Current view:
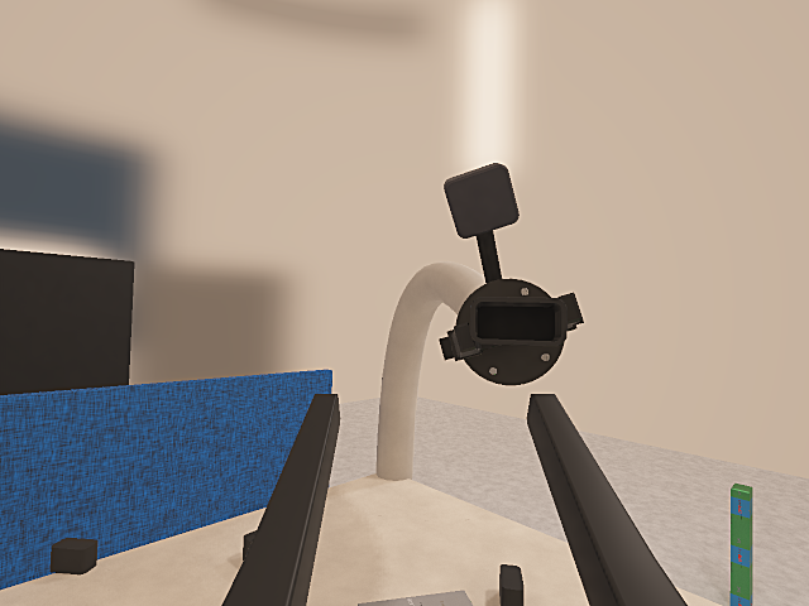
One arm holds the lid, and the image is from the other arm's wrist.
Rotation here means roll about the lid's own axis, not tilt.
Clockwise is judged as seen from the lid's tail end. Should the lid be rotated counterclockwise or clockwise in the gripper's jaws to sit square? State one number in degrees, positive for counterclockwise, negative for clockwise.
-18
